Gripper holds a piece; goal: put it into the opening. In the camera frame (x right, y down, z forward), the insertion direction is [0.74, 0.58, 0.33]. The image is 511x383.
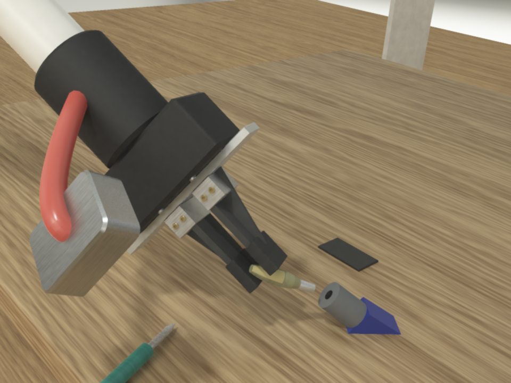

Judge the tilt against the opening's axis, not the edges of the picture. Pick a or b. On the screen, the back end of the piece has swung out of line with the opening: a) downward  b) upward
a

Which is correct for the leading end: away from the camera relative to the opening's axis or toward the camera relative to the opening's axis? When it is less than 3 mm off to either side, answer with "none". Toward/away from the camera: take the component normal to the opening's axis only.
none
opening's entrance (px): (328,294)
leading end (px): (312,288)
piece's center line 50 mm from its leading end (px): (251,268)
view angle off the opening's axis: 60°
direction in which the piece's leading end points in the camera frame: [0.87, 0.33, 0.37]
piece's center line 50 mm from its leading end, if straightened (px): (260,250)
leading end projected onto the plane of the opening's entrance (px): (327,299)
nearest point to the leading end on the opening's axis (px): (314,284)
